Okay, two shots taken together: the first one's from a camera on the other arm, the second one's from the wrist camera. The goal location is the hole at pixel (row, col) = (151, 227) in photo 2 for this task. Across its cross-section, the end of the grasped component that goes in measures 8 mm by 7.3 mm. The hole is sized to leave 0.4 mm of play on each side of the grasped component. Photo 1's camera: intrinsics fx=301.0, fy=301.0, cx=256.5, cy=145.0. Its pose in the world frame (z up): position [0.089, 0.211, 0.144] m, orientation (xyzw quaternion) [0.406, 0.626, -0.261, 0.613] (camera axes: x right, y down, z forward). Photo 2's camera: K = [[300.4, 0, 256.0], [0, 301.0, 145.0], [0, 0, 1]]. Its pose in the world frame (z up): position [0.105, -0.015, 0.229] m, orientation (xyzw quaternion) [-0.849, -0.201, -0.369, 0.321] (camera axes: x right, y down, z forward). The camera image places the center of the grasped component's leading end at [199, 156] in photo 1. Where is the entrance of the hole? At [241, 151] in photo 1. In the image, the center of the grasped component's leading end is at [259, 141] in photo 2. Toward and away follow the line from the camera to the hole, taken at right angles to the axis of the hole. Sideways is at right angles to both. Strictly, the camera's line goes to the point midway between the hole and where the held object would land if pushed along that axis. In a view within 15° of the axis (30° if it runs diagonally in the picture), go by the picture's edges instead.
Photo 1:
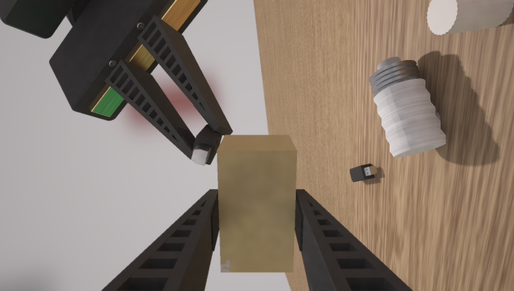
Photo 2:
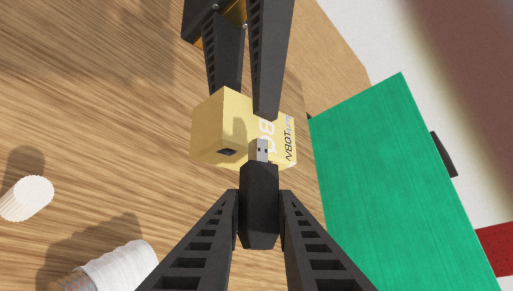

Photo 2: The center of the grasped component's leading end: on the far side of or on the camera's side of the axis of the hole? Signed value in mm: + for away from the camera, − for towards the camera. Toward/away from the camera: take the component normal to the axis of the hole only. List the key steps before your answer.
Photo 2: tip at [259, 141], hole at [227, 151]
Photo 1: tip at [199, 156], hole at [241, 151]
Let g be the gap along the axis, d the offset away from photo 2's camera, and s the offset to the right in photo 2
s ≈ 15.6 mm
In photo 2 it looks -5.1 mm out along the axis: 0.93 g + 0.37 d - 0.02 s = -5.1
In photo 1 it looks -20.2 mm across the axis (right is positive): 0.89 d - 0.46 s = -20.2
Solving: g = 0.7 mm, d = -14.6 mm
Final answer: -14.6
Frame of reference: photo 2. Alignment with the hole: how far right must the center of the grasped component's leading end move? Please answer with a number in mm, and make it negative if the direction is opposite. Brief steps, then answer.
Tip at [259, 141], hole at [227, 151]
Gap along the axis ≈ 0.6 mm
Pushed straight in, it lands at [259, 140]
Its miss has a component of 31.6 px right
Scale that way ≈ 2.03 px/mm
Offset = 31.6 / 2.03 = 15.6 mm
Final answer: -15.6
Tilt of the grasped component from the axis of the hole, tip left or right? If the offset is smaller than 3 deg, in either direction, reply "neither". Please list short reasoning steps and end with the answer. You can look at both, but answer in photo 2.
Tip at [259, 141]
30 mm back along its center line: [258, 205]
If it were straight, that would be at [260, 205]
The difference has a component of 1.9 px left
At about 2.31 px/mm, that's 1.9 / 2.31 = 0.8 mm
Its tail end leans asin(0.8 / 30) = 2° that way, so its tip points right
Final answer: neither
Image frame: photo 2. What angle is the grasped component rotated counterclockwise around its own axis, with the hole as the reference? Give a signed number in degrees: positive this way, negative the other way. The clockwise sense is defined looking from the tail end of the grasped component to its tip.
17
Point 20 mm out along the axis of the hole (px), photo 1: [243, 142]
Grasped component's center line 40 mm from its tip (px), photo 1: [211, 138]
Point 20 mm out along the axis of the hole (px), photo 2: [226, 189]
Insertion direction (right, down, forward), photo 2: [-0.01, -0.92, 0.39]
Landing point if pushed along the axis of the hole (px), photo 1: [199, 157]
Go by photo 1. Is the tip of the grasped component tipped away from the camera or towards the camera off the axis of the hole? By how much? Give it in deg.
Away, 2 deg
